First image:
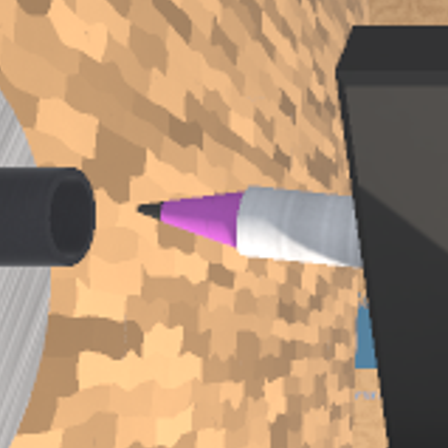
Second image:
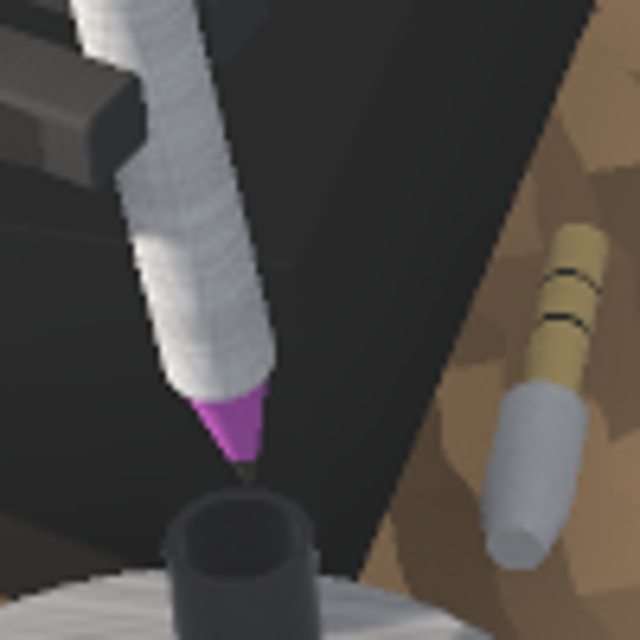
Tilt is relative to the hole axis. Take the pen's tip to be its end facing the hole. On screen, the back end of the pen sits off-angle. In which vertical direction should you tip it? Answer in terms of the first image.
Up
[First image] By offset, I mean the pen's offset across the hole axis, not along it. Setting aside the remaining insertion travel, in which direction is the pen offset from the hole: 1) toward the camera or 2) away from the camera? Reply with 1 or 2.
2
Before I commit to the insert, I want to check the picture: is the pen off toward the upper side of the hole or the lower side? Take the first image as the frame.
It's off toward the upper side in the picture.
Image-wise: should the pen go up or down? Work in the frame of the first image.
Down
